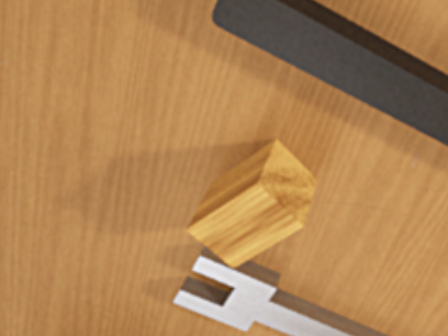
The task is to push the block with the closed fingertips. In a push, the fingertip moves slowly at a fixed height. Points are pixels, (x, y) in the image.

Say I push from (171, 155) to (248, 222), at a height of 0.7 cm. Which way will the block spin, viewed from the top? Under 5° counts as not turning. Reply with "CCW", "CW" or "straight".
CCW
